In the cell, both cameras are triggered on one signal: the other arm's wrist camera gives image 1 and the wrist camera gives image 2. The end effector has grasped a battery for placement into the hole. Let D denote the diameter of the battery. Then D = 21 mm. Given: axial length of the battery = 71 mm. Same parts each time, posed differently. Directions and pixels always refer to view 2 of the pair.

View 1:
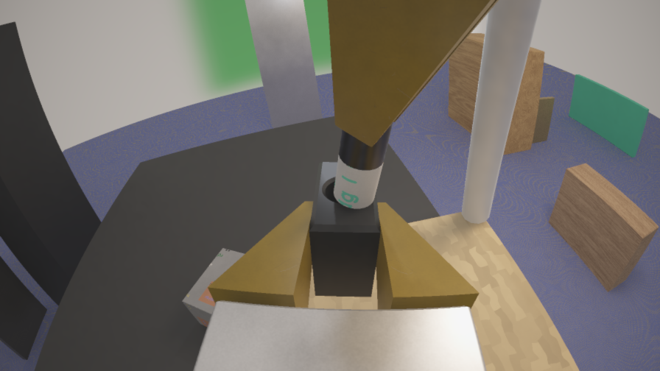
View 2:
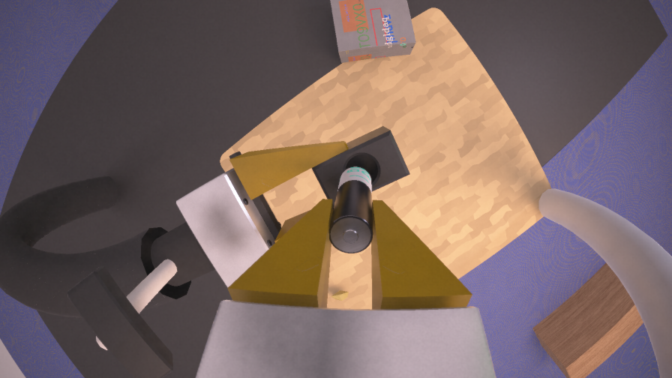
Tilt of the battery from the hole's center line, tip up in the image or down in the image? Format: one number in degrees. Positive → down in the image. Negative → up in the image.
-8
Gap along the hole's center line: 1.5 mm

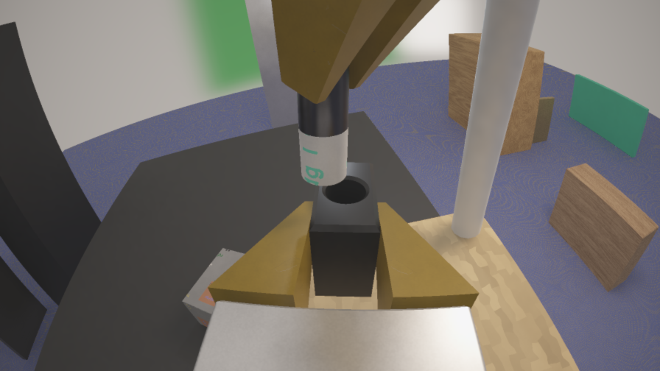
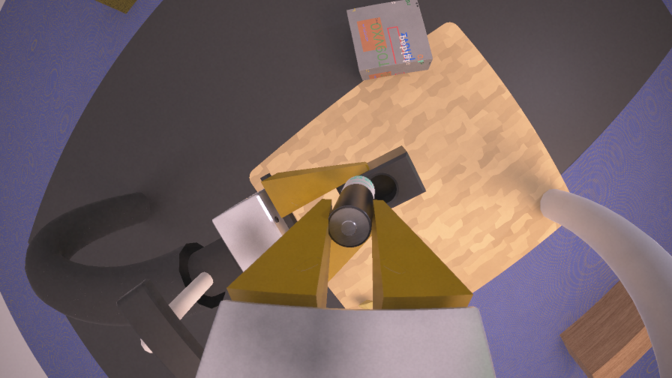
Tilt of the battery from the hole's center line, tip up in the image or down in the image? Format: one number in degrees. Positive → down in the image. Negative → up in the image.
-1
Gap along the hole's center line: 18.0 mm

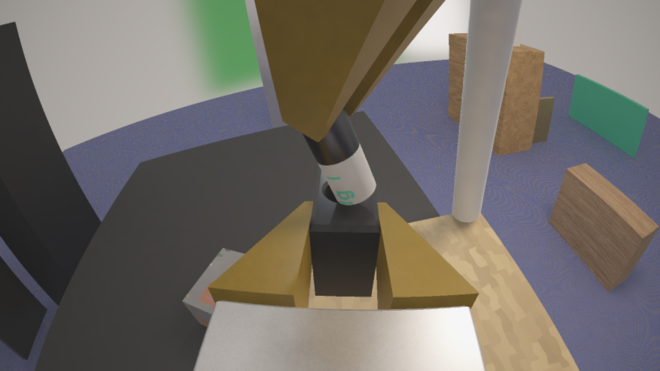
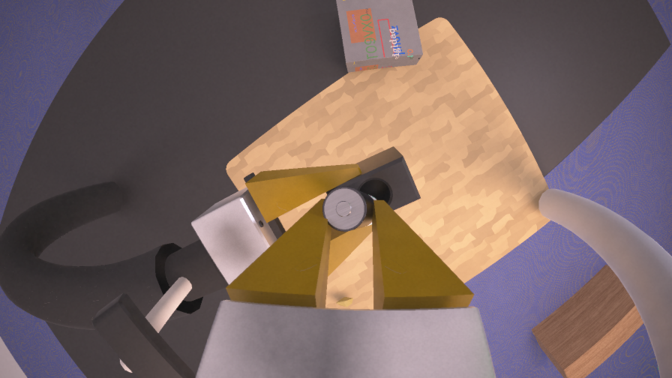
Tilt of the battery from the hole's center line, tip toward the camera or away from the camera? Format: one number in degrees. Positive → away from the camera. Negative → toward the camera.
21
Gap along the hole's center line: 6.1 mm

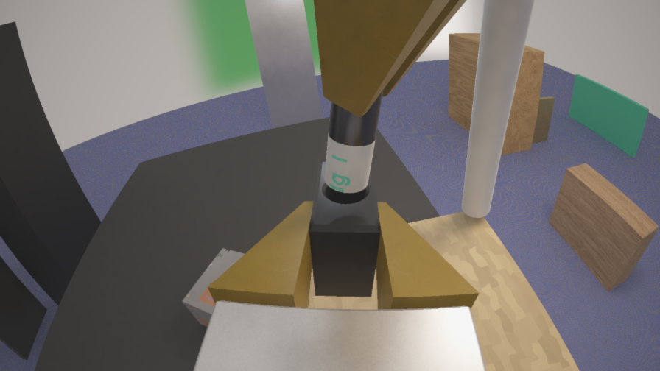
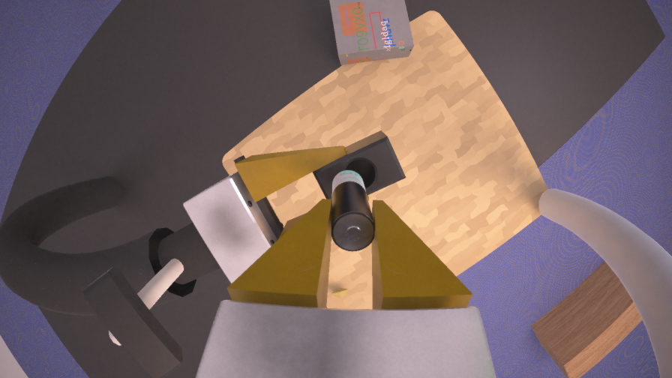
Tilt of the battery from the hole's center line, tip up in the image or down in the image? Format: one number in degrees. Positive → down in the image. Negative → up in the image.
-4
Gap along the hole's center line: 12.0 mm
